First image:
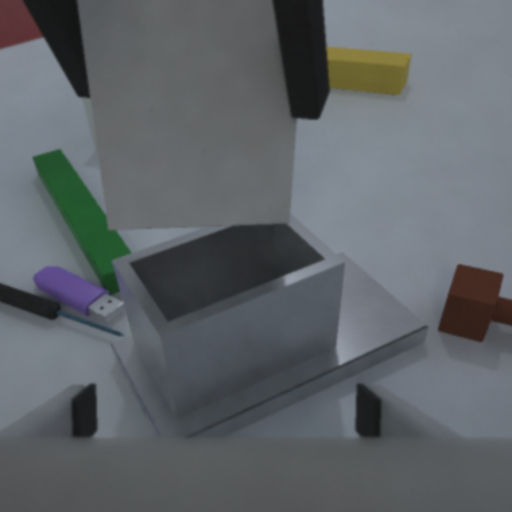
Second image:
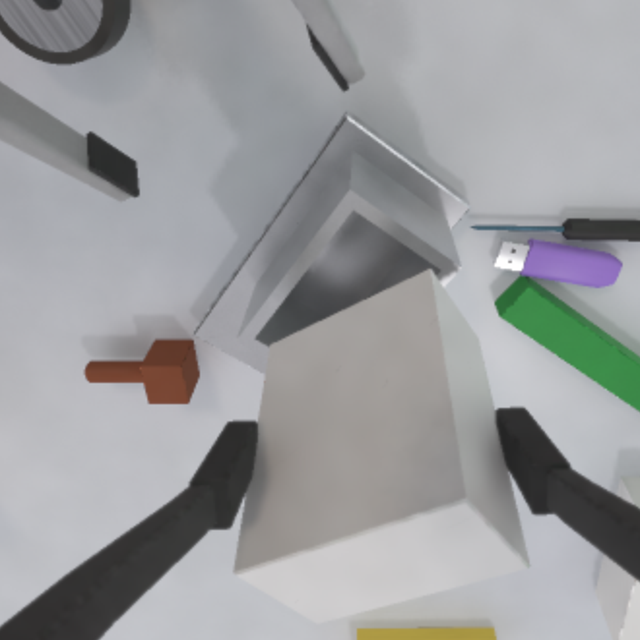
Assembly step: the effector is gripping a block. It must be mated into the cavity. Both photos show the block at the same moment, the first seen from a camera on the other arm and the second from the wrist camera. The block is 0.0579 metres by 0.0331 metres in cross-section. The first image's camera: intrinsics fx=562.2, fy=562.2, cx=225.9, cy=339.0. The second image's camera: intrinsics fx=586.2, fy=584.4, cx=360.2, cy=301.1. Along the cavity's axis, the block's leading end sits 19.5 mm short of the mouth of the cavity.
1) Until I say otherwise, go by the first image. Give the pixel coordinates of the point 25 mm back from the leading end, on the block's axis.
(195, 132)
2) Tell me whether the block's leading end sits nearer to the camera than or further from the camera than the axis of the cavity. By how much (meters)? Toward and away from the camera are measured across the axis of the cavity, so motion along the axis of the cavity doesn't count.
0.0064 m further
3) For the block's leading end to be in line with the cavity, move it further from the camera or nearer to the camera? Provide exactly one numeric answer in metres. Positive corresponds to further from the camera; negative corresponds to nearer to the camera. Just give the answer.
-0.0064
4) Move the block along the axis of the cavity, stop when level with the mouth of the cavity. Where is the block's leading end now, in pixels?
(203, 252)
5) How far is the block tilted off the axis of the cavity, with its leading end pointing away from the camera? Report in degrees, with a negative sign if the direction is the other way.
-9
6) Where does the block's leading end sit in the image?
(197, 206)
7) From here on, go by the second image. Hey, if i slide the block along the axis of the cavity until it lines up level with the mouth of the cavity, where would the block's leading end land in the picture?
(373, 309)
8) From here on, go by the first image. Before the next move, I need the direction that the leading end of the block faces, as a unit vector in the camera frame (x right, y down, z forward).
[0.00, 0.81, 0.59]
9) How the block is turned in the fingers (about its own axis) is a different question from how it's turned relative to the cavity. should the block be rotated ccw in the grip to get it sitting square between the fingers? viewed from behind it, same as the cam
no
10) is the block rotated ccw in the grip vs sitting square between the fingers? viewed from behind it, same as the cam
yes
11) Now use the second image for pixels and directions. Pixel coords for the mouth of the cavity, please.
(344, 305)
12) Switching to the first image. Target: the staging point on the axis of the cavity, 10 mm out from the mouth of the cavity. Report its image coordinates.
(223, 238)
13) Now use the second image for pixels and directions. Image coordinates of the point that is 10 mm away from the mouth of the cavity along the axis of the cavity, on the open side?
(343, 321)
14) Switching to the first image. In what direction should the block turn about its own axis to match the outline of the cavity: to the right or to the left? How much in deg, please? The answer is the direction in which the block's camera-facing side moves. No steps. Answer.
22° right
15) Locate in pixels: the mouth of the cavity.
(225, 261)
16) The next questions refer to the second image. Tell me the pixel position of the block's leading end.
(374, 340)
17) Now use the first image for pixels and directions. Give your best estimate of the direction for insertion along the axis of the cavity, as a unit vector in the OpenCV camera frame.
[0.07, 0.70, 0.72]
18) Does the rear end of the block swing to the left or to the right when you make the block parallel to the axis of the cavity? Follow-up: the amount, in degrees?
5° left
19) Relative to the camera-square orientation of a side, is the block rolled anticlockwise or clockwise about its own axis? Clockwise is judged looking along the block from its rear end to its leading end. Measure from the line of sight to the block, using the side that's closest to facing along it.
anticlockwise
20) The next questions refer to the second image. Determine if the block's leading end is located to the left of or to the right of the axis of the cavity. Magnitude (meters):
0.0101 m right
